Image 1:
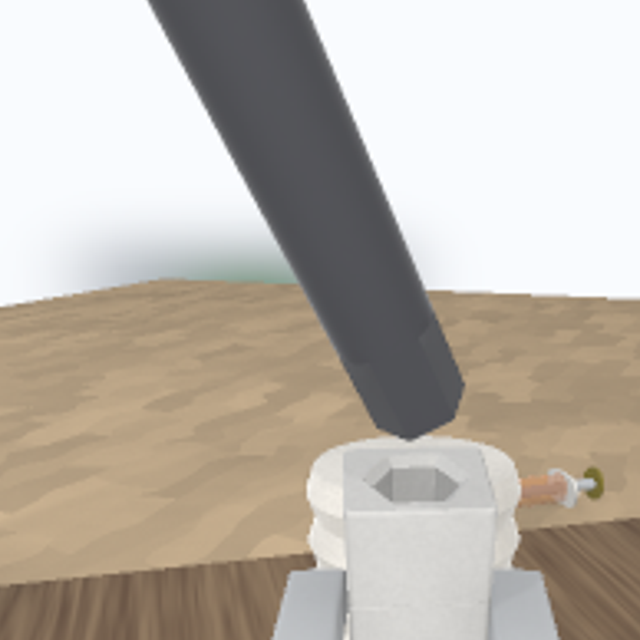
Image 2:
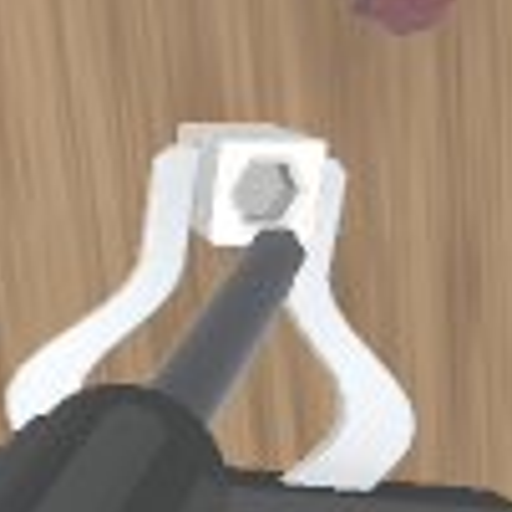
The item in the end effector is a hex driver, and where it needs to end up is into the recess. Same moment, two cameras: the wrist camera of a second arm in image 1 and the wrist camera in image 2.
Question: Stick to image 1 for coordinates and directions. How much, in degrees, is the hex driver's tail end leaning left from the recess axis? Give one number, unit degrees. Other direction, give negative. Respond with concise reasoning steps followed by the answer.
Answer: Tip at (422, 411)
30 mm back along its center line: (277, 106)
If it were straight, that would be at (428, 54)
The difference has a component of 145.8 px left
At about 13.23 px/mm, that's 145.8 / 13.23 = 11.0 mm
Its tail end leans asin(11.0 / 30) = 22° that way, so its tip points right
=> 22

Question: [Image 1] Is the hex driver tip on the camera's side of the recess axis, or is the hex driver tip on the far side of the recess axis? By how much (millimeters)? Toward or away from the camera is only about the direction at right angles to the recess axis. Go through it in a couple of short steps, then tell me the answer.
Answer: Image 1: tip at (422, 411), recess at (416, 477)
Image 2: tip at (276, 255), recess at (268, 193)
Let g be the gap along the axis, d the offset away from image 1's camera, and s the offset to the right in image 1
s ≈ 0.5 mm
In image 1 it looks 6.4 mm out along the axis: 0.87 g + 0.49 d = 6.4
In image 2 it looks 6.8 mm across the axis (down is positive): -0.94 d - 0.34 s = 6.8
Solving: g = 11.5 mm, d = -7.4 mm
=> camera's side, 7.4 mm

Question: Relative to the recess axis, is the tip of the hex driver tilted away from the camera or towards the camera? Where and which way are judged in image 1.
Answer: away
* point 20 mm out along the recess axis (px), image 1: (418, 300)
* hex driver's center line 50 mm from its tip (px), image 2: (189, 387)
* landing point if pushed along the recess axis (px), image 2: (261, 244)
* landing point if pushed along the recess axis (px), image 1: (421, 511)

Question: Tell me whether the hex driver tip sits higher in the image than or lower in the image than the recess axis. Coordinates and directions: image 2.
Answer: lower

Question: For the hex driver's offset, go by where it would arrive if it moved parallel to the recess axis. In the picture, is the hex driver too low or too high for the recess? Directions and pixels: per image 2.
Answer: It's too low in the picture.
